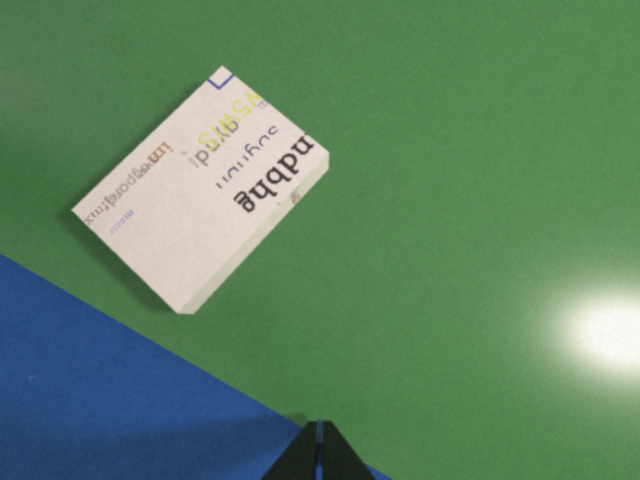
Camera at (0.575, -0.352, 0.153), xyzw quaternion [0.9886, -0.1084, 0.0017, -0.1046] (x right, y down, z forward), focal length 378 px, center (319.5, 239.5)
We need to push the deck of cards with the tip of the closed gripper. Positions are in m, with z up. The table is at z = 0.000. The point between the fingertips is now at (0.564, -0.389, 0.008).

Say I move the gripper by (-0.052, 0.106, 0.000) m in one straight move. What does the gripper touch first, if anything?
The deck of cards
